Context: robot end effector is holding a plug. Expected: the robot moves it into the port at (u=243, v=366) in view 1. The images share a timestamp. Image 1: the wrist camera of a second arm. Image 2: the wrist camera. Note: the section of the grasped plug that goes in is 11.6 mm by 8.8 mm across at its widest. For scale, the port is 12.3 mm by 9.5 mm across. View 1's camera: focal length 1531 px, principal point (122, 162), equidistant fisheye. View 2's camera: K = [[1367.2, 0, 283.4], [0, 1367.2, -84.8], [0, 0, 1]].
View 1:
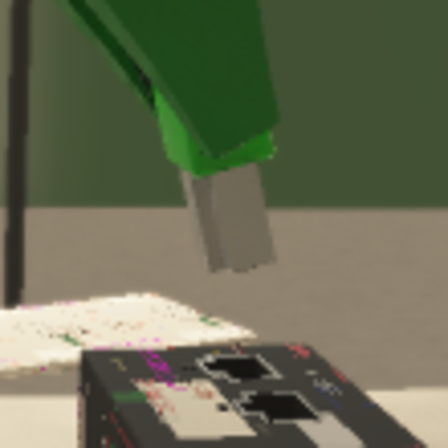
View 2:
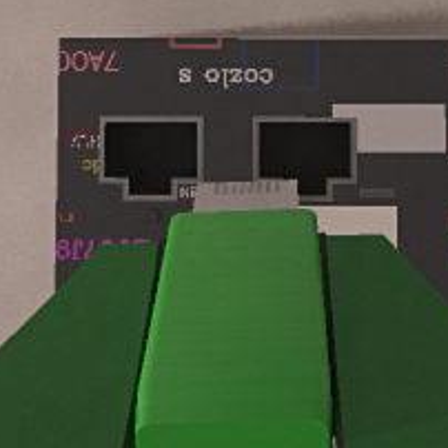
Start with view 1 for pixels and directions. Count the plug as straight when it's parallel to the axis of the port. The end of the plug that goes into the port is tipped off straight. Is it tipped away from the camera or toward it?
away
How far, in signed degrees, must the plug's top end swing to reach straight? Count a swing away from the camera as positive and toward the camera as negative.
+6.2°
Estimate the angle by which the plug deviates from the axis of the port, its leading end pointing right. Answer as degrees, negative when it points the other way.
14.2
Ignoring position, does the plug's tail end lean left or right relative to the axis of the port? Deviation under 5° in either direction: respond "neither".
Left
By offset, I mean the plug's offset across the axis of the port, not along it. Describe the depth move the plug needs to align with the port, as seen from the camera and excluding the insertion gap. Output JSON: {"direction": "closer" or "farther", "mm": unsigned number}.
{"direction": "farther", "mm": 14.8}
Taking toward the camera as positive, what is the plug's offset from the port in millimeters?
14.8 mm
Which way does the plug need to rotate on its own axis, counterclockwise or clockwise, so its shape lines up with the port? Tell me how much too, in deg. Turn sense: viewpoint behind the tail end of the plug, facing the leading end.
Clockwise, 1.9°
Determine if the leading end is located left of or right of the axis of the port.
Left
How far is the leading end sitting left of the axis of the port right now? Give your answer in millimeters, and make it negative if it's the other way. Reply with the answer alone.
1.0
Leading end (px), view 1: (242, 258)
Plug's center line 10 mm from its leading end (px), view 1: (228, 192)
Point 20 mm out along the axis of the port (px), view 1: (250, 239)
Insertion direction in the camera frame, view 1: [-0.04, 0.99, 0.15]
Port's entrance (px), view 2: (151, 149)
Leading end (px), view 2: (248, 207)
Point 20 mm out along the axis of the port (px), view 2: (130, 162)
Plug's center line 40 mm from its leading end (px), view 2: (239, 380)
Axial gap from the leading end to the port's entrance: 20.1 mm
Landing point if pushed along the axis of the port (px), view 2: (256, 190)
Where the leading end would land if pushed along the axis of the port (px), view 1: (234, 394)
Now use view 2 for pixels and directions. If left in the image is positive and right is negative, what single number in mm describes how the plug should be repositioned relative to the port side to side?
+13.9 mm
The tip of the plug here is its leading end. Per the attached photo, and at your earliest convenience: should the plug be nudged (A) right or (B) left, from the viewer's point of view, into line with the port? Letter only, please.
B
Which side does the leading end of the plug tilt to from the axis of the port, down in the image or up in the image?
Up
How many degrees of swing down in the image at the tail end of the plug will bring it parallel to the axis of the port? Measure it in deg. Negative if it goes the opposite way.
-15.4
